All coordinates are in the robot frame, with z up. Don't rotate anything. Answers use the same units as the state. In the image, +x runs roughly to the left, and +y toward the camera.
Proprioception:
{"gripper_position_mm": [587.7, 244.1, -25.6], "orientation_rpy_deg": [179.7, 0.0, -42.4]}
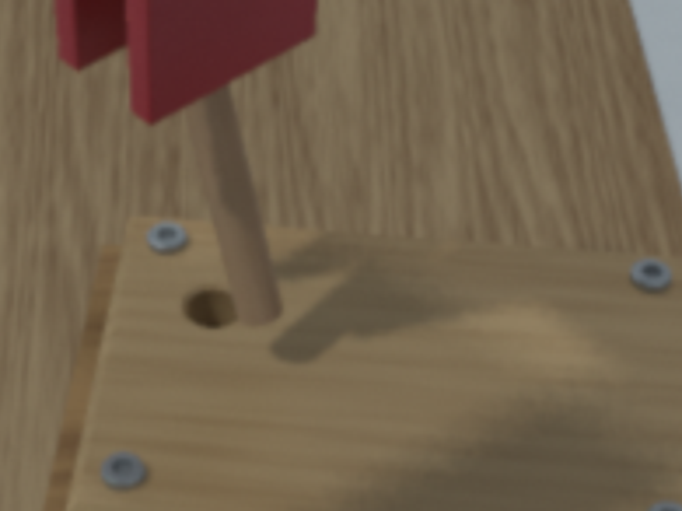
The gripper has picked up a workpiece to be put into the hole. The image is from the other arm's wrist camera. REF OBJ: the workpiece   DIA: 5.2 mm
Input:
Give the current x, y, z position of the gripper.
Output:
[587.7, 244.1, -25.6]
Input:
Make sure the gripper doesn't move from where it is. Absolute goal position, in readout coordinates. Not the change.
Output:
[587.7, 244.1, -25.6]
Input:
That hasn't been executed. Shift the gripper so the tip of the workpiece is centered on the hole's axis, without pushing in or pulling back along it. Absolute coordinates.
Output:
[593.7, 236.5, -25.6]
